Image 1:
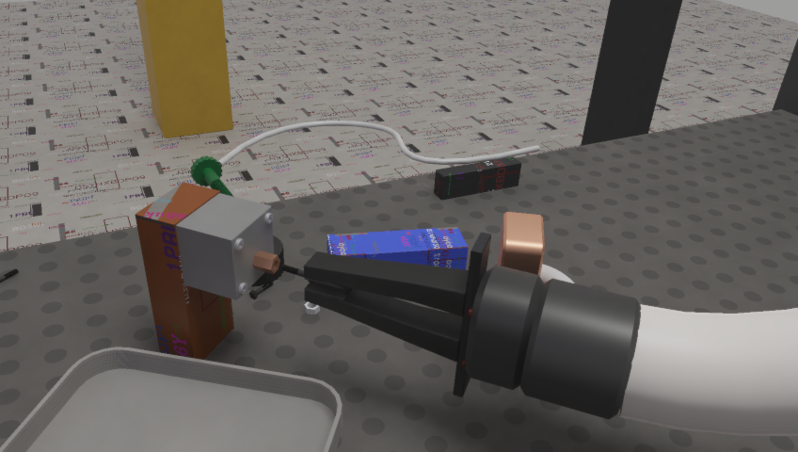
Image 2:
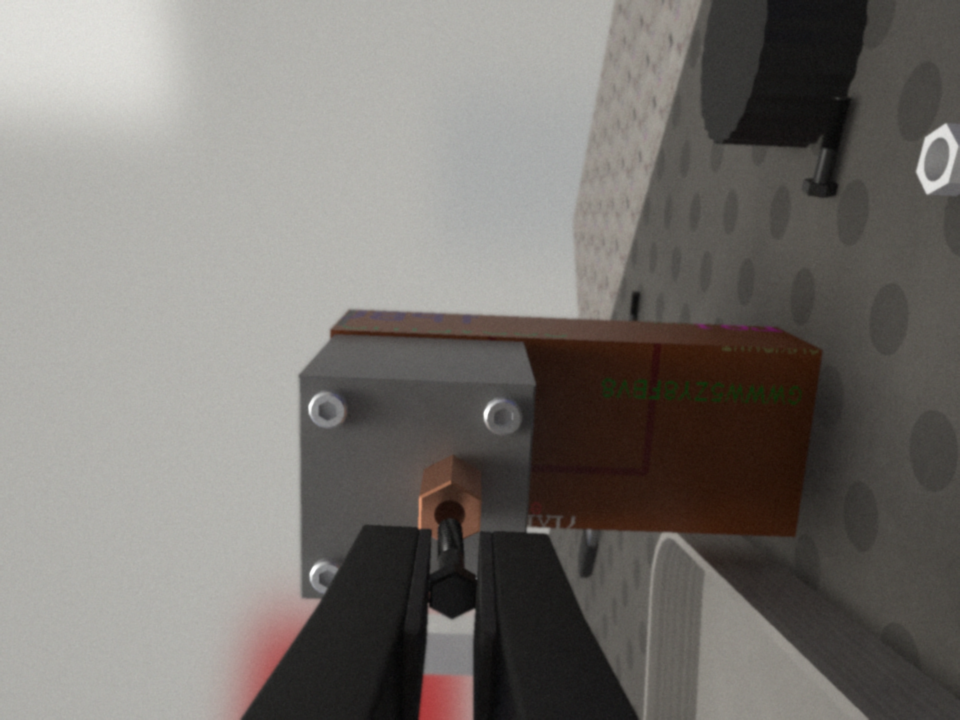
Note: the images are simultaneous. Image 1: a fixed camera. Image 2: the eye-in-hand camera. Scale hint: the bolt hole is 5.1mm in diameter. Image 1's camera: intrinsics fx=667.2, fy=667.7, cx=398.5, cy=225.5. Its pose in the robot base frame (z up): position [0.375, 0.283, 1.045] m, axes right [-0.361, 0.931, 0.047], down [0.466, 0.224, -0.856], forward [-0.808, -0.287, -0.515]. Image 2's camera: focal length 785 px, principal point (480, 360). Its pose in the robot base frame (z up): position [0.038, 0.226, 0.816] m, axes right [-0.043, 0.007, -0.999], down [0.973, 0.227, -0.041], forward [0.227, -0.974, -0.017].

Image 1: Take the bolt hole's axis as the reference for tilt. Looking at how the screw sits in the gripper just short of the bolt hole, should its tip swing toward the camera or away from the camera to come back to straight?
Its tip should swing 2° away from the camera.

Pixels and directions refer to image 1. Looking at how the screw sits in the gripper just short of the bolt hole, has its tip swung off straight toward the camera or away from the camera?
Its tip has swung 2° toward the camera.

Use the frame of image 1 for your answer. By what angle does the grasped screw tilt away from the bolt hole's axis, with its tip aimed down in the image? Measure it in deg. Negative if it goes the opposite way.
-2

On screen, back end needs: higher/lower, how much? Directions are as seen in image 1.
Higher, 2°
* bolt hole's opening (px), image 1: (275, 264)
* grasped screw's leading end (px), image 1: (283, 267)
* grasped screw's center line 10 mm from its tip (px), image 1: (298, 272)
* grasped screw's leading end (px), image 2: (449, 529)
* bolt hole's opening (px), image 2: (449, 514)
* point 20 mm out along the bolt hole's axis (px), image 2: (445, 575)
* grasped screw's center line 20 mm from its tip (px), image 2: (453, 595)
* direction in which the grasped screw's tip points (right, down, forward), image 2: [-0.06, -0.23, 0.97]
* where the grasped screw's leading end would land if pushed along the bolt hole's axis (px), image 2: (450, 515)
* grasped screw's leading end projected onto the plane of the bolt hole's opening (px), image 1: (275, 265)

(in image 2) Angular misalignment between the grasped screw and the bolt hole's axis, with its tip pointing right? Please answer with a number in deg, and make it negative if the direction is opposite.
-3

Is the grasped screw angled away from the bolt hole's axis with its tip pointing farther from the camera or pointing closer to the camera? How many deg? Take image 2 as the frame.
0 degrees

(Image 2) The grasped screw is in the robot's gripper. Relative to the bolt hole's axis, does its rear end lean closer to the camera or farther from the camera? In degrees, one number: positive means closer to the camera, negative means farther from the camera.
0
